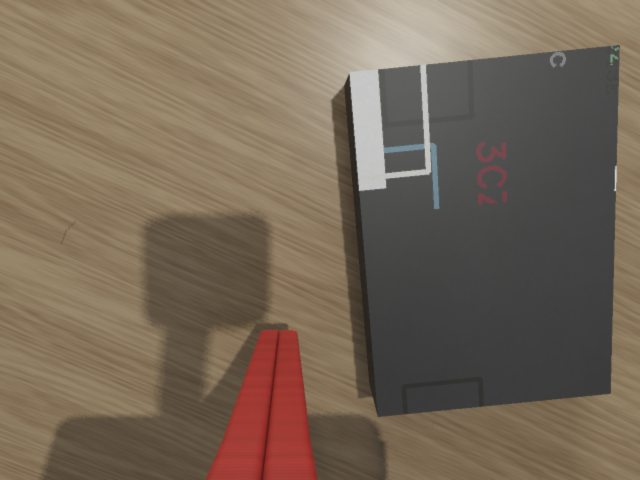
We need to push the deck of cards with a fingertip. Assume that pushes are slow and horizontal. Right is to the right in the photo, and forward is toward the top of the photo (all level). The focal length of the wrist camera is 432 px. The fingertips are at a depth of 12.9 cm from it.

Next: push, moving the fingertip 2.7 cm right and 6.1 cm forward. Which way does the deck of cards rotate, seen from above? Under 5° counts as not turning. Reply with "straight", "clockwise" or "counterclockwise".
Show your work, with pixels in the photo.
The push goes from [279, 337] to [376, 126].
In the photo, it goes mostly up.
The center of mass is at [476, 238]. Projected to the push's height, it's at [484, 242].
The push's line passes left of the center of mass.
Pushing up, left of the center of mass, turns it clockwise.
Answer: clockwise
